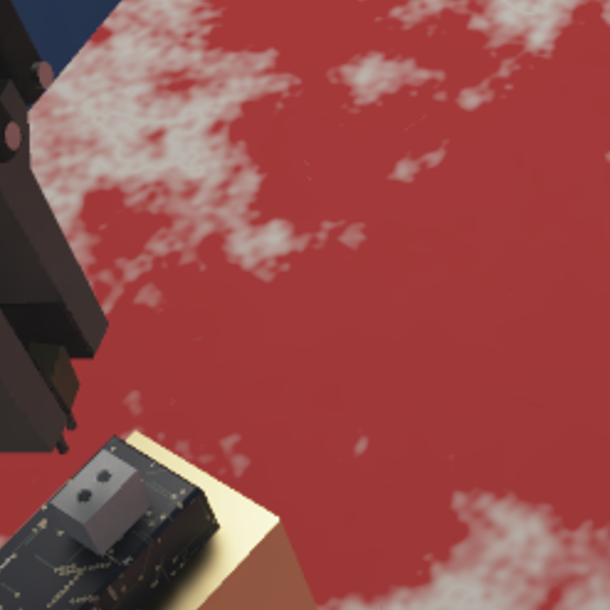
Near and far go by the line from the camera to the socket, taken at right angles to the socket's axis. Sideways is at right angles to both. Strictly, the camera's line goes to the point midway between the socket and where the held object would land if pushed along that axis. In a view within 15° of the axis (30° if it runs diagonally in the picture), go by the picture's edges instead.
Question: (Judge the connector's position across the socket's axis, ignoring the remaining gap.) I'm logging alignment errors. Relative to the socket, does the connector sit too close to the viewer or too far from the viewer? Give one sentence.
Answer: It sits too far from the viewer.
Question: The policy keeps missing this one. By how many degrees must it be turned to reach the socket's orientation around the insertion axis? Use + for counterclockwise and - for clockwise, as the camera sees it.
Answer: -27.4°
